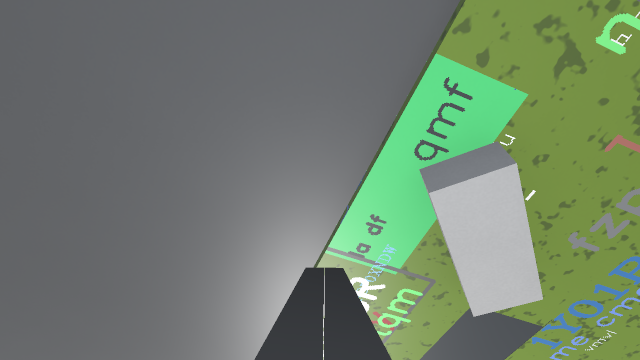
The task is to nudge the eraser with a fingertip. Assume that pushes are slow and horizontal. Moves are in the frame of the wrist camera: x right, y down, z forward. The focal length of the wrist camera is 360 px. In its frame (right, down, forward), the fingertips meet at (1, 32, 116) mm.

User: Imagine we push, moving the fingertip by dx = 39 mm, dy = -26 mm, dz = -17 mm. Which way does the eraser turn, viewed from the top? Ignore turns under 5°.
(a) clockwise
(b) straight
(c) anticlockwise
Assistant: a

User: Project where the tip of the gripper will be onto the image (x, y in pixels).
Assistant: (466, 204)

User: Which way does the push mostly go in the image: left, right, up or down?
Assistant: right
